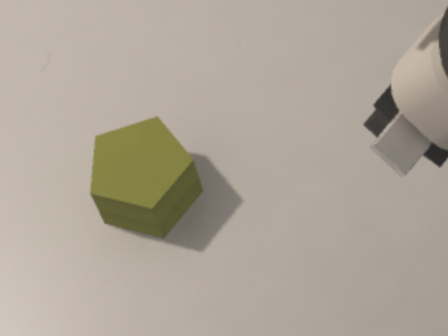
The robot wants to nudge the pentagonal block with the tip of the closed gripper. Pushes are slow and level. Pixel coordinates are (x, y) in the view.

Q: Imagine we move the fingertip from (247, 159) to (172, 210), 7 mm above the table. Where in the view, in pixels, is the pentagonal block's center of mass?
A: (143, 178)

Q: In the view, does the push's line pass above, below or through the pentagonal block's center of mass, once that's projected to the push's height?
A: Below it

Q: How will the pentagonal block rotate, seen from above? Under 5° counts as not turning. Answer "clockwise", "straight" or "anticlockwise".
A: clockwise
